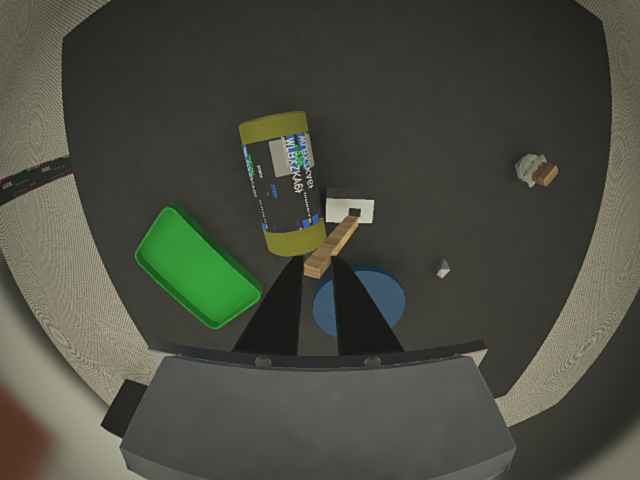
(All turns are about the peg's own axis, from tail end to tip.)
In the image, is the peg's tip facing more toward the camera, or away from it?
Away
